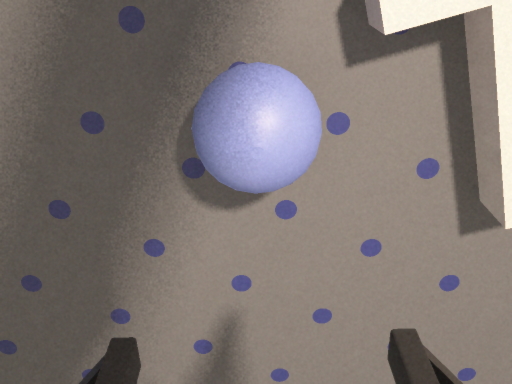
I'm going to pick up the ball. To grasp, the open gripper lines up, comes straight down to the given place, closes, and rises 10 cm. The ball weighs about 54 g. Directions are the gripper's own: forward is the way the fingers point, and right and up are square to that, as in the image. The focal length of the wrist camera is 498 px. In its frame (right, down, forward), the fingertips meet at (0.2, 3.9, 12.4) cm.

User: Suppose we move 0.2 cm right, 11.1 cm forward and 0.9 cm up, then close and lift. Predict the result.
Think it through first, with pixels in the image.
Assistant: Open fingertips: (190, 153) and (331, 148)
Their height above the table: 2.9 cm
Way in: clear.
The fingers overlap it by 2.6 cm from their tips.
Width at the pads: 5.4 cm
Once gripped, the pads press on it about 15° from head-on.
Weight: about 54 g
Center of mass: (256, 129), 1.0 cm horizontally from the middle of where it's gripped
The pads can hold that.
Answer: It's held firmly, and lifts cleanly.
